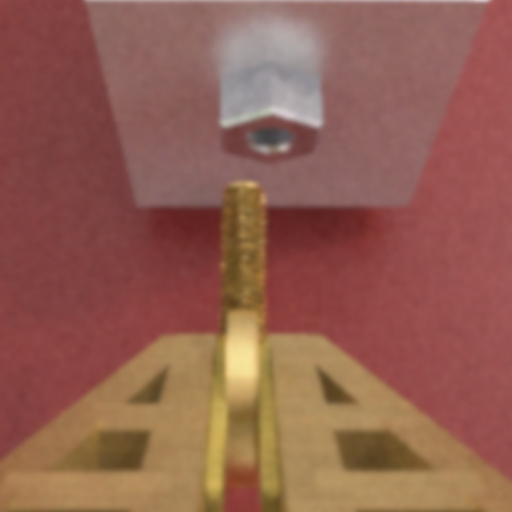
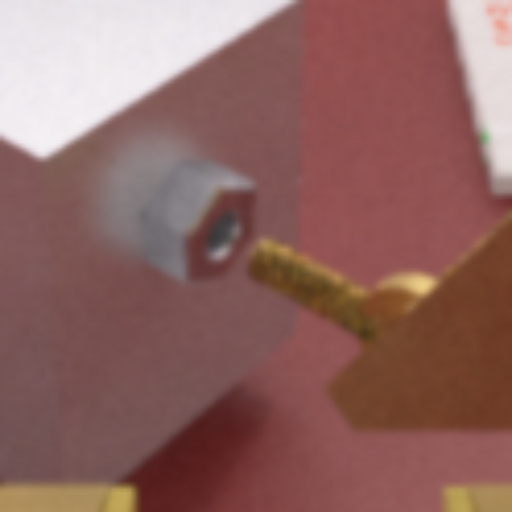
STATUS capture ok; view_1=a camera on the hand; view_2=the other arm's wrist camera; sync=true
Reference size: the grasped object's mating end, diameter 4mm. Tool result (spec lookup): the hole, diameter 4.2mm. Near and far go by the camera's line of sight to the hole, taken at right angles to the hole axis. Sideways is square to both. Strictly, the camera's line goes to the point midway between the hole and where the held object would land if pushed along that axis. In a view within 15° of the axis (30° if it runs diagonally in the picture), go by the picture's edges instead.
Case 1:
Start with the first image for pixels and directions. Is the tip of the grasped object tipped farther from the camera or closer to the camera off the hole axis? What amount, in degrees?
0°
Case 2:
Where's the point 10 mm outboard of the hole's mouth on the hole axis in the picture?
(272, 235)
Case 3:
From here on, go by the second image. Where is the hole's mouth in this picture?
(223, 234)
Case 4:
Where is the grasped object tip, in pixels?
(260, 258)
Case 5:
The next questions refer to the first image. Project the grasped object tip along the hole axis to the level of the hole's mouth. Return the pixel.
(243, 128)
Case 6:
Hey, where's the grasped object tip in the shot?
(243, 190)
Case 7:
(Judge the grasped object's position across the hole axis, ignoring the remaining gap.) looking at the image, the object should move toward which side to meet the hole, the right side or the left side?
the right side
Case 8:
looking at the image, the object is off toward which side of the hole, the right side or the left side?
the left side
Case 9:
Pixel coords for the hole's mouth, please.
(270, 140)
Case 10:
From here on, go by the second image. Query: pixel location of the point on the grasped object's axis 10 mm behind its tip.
(350, 307)
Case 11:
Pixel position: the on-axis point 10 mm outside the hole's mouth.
(308, 279)
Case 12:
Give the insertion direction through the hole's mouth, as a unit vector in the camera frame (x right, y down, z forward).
[-0.78, -0.32, 0.54]
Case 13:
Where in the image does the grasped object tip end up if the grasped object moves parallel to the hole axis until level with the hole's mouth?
(204, 228)
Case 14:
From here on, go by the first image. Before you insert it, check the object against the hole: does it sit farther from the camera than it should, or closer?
Closer
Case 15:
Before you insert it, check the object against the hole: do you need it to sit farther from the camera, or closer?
Farther
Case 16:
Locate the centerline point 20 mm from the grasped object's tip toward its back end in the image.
(242, 420)
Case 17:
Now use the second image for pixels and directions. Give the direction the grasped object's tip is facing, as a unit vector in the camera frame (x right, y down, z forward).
[-0.78, -0.33, 0.54]
